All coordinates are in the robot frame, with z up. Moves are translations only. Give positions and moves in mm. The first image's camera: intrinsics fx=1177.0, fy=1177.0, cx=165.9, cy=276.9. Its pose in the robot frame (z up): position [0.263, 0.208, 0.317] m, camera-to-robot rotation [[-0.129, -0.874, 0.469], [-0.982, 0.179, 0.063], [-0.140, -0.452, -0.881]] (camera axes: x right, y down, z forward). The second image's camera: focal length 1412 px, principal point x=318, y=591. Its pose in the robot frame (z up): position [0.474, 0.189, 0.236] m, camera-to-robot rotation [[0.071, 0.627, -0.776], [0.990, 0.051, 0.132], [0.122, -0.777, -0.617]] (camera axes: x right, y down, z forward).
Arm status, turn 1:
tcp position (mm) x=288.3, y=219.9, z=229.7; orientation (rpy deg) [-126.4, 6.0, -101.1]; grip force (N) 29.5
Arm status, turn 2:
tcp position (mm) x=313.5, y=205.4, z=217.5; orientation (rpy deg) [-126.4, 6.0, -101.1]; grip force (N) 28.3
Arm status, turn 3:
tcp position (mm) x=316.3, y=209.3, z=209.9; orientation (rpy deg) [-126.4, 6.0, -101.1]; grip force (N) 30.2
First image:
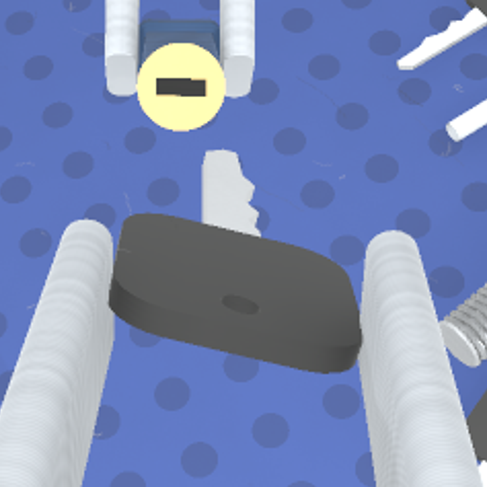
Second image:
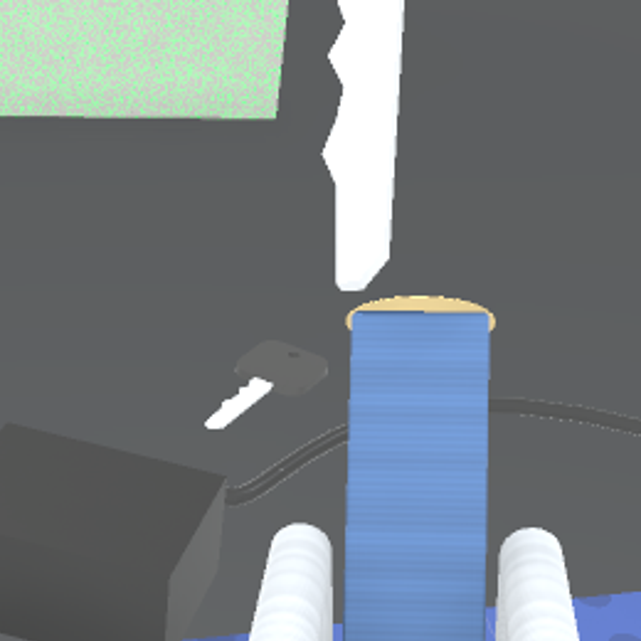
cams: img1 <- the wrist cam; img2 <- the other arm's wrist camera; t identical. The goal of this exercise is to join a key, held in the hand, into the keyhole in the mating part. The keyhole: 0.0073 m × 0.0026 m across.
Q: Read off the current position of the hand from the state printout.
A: x=316.3, y=209.3, z=209.9
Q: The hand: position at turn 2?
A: x=313.5, y=205.4, z=217.5
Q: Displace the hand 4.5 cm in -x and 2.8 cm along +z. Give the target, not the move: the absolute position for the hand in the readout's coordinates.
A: x=271.3, y=209.3, z=237.9
